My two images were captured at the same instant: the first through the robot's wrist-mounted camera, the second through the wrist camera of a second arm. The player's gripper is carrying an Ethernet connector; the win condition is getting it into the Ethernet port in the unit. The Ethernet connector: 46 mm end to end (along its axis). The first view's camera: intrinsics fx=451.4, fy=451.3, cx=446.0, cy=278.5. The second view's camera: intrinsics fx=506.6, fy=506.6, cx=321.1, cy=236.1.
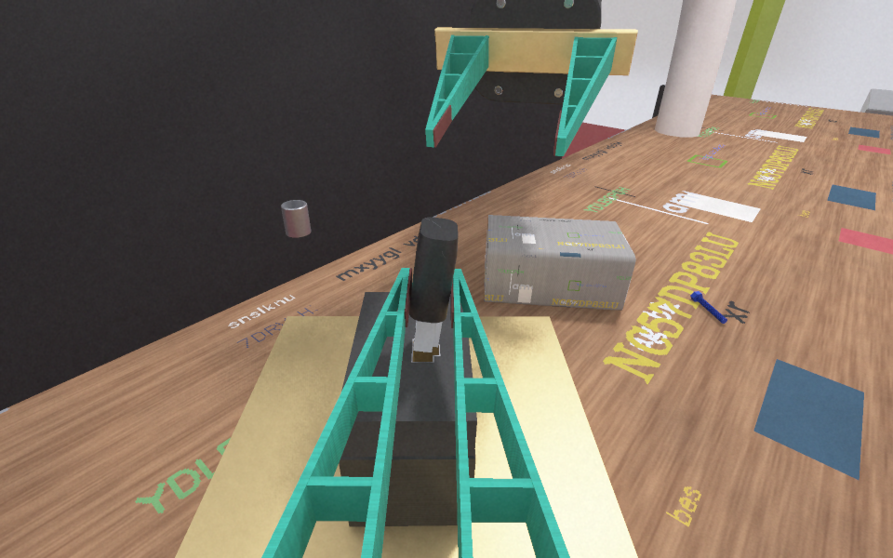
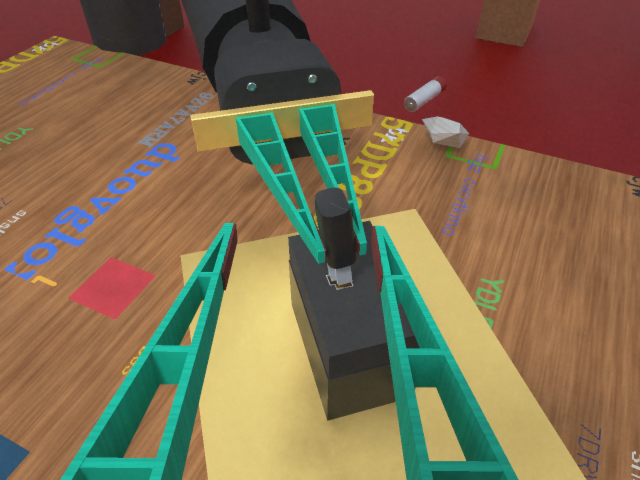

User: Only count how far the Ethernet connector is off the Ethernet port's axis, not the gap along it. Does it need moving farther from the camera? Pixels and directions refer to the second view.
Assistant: Yes.

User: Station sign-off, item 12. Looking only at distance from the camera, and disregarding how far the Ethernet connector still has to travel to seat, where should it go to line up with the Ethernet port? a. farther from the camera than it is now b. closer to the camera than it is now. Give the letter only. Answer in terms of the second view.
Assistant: a

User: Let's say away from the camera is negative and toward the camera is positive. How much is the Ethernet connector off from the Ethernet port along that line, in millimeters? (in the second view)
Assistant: +0.9 mm

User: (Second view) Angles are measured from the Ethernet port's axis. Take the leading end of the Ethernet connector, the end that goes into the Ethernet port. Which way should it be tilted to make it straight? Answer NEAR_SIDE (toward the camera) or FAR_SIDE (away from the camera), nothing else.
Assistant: NEAR_SIDE

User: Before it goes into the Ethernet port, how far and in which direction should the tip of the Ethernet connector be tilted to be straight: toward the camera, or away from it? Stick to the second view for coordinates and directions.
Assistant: 3° toward the camera

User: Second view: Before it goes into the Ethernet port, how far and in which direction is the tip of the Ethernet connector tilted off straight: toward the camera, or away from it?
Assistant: 3° away from the camera

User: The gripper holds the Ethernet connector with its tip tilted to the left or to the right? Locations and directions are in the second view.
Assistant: The tip is tilted to the right.
